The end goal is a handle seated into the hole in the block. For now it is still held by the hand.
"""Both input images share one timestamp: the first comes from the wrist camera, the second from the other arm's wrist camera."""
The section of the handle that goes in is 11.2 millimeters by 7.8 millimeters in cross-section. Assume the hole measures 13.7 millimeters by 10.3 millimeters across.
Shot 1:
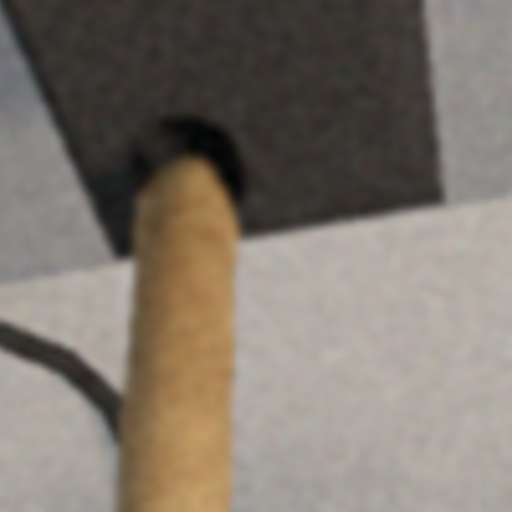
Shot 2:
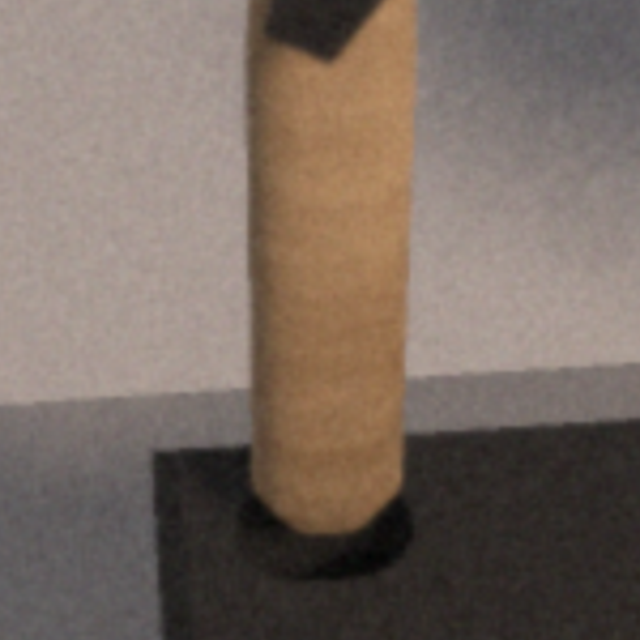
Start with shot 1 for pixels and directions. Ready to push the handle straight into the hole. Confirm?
Yes. It's lined up and straight, so slide it straight in.
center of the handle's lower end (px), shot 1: (190, 186)
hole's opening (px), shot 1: (188, 167)
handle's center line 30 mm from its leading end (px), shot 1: (175, 465)
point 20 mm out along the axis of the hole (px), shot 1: (180, 340)
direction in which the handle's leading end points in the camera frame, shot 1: [0.01, -0.64, 0.77]
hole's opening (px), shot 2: (324, 528)
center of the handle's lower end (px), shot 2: (326, 509)
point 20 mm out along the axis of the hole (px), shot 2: (326, 343)
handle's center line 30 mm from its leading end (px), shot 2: (329, 216)
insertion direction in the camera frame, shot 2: [-0.02, 0.64, 0.77]
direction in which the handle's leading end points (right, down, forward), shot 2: [-0.02, 0.65, 0.76]
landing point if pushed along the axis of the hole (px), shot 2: (326, 531)
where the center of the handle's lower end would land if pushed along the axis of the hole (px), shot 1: (190, 166)
